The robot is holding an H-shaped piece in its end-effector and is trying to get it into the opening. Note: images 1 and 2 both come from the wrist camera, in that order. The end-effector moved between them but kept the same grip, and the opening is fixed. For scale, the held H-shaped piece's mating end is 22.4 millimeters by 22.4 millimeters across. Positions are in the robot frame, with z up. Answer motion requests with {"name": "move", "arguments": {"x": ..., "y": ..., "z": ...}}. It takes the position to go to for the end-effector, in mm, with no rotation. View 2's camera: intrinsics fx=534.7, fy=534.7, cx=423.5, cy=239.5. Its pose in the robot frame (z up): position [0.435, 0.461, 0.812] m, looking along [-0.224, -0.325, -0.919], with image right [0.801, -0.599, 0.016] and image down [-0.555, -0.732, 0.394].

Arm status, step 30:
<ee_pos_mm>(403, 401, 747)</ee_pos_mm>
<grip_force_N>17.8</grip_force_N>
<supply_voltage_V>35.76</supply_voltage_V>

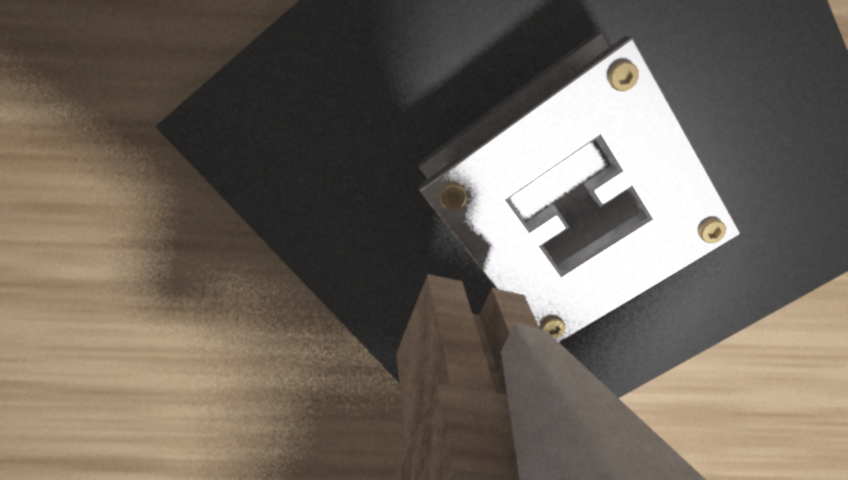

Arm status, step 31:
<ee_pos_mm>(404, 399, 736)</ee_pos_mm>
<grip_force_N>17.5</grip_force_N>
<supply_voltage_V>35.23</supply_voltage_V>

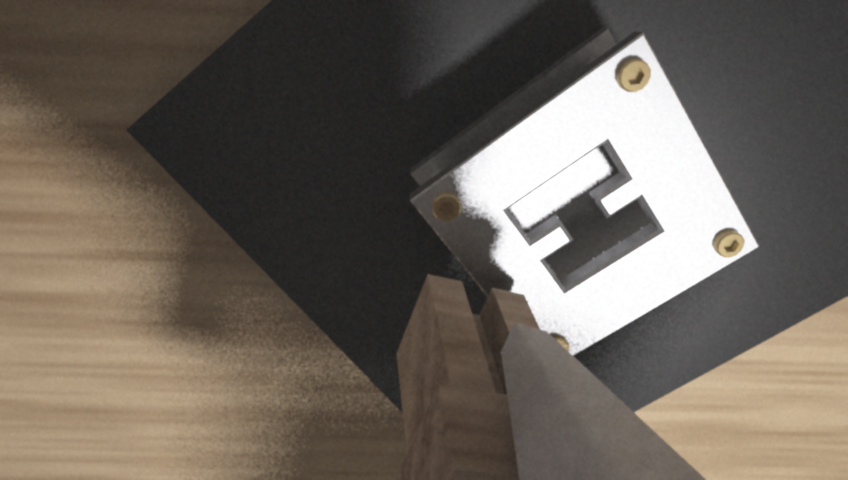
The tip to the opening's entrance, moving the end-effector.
{"name": "move", "arguments": {"x": 439, "y": 401, "z": 732}}

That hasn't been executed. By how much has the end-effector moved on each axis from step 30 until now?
(1, -2, -11)
